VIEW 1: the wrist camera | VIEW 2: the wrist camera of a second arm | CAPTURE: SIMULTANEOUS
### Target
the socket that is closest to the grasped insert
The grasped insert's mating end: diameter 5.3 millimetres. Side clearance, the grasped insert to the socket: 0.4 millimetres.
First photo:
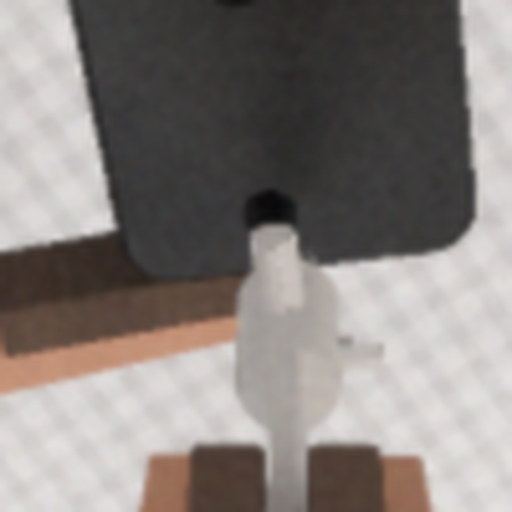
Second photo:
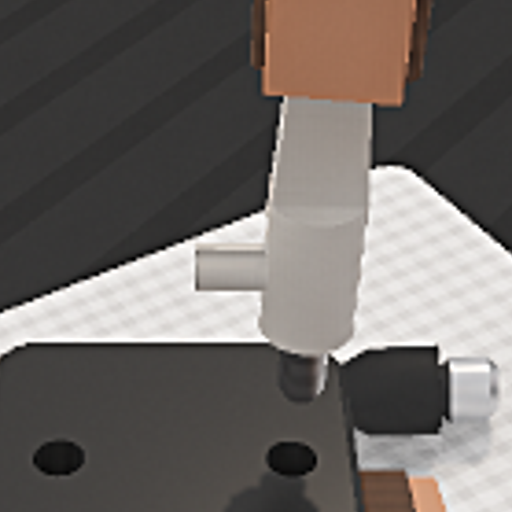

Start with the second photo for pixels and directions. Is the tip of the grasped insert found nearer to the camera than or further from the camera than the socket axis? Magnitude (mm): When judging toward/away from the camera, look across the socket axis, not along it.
2.1 mm further
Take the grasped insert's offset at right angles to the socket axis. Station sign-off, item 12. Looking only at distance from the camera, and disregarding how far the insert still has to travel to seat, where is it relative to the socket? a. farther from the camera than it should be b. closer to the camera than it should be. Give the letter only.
a
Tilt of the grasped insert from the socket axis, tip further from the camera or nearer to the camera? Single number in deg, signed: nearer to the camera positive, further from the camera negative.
0
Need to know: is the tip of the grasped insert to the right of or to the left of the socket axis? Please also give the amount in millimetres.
0.3 mm right
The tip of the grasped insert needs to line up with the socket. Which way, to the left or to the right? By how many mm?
0.3 mm left
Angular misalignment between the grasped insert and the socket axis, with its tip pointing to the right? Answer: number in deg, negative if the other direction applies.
0
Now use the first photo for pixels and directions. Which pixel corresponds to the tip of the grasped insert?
[290, 254]
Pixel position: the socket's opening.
[270, 214]
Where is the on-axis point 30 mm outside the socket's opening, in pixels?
[268, 367]
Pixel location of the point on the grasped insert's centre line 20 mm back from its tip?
[288, 359]
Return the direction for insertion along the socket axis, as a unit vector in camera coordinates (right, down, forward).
[-0.01, -0.60, 0.80]
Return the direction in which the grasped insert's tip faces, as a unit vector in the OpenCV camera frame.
[0.00, -0.60, 0.80]
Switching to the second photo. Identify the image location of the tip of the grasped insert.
[299, 393]
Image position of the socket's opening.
[291, 458]
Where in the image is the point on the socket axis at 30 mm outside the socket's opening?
[311, 242]
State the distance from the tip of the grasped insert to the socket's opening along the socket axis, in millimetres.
8.2
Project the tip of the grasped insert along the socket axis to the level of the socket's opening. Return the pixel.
[294, 446]
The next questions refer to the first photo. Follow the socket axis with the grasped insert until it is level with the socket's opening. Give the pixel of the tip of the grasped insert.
[289, 216]
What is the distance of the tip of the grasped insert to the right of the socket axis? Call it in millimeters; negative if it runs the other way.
2.1
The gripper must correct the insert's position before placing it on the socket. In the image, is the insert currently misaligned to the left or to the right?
To the right
